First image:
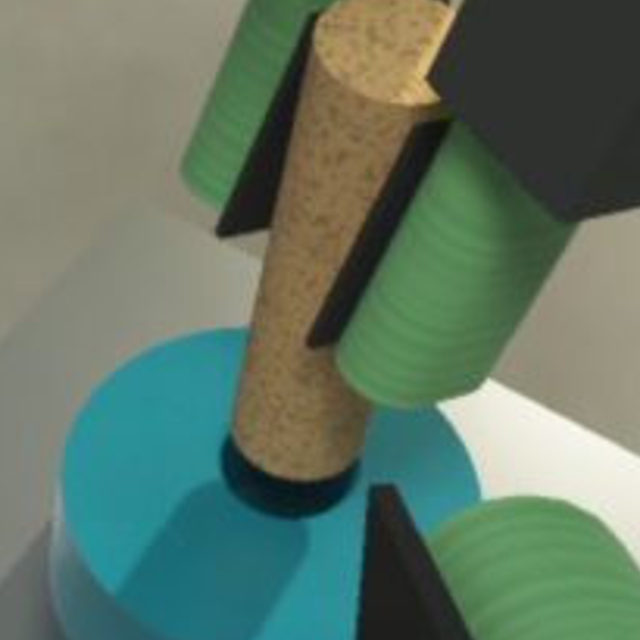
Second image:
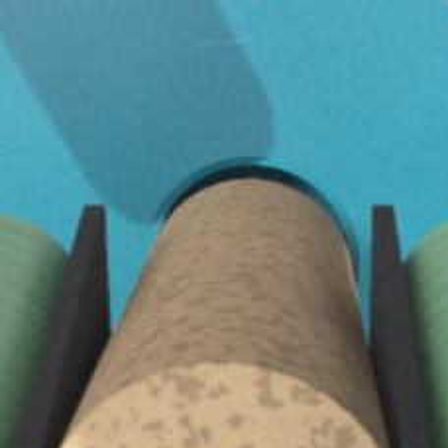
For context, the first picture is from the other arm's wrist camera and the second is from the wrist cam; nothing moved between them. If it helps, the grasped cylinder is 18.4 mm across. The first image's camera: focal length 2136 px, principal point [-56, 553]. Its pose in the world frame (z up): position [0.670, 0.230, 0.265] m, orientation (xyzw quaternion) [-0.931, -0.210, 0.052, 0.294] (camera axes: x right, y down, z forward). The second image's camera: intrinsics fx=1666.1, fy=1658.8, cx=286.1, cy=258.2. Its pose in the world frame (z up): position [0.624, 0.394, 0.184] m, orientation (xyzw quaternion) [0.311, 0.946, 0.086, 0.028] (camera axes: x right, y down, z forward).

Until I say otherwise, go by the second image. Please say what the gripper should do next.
It's lined up and straight, so push it straight in.
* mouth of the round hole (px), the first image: [287, 460]
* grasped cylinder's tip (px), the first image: [297, 425]
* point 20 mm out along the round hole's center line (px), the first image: [311, 368]
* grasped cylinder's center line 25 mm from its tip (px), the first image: [329, 303]
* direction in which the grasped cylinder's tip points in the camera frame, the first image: [-0.03, 0.57, 0.82]
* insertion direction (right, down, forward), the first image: [-0.03, 0.57, 0.82]
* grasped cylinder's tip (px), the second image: [249, 280]
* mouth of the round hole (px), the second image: [251, 263]
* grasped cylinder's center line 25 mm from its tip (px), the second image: [242, 344]
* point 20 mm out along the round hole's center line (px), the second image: [246, 307]
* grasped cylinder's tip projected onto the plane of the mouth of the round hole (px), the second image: [251, 264]
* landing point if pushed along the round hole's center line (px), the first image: [287, 460]
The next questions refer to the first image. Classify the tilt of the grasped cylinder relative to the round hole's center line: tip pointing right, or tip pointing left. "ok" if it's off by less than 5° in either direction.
ok
